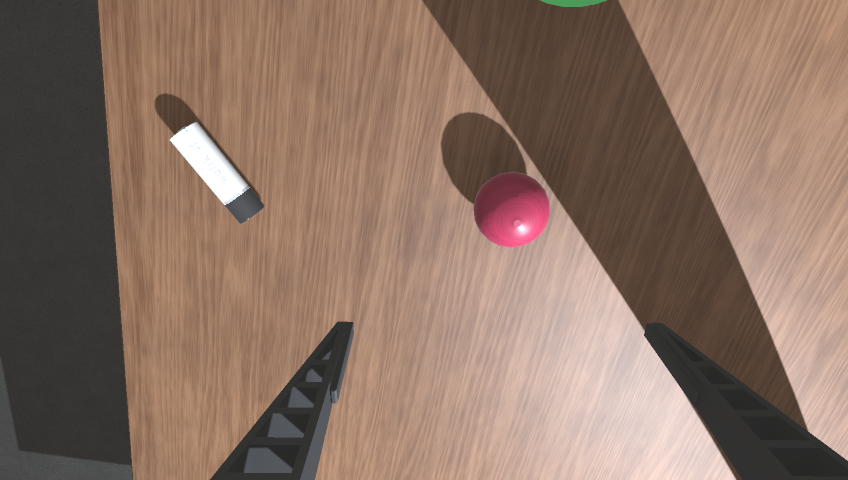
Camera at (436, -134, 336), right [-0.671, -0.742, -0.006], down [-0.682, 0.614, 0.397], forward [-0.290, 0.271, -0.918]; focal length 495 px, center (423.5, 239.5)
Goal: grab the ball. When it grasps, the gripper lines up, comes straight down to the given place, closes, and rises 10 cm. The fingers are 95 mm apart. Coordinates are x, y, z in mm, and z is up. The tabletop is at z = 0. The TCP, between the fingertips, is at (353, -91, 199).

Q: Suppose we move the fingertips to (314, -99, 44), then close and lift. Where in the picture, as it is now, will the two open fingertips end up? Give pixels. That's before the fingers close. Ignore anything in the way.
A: (439, 221) and (589, 221)

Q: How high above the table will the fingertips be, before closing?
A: 44 mm

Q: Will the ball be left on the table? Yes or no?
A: Yes

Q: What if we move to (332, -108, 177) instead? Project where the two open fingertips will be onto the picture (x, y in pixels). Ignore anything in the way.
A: (432, 304) and (688, 305)

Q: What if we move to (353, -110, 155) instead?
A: (402, 238) and (641, 239)

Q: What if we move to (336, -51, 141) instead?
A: (335, 328) and (539, 329)

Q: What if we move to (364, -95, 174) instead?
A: (349, 263) and (610, 264)

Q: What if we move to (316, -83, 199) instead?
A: (411, 405) and (680, 407)

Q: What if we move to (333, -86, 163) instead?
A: (389, 315) and (622, 316)

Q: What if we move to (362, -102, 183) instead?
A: (362, 265) and (637, 266)

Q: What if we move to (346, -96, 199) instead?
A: (377, 331) and (666, 332)
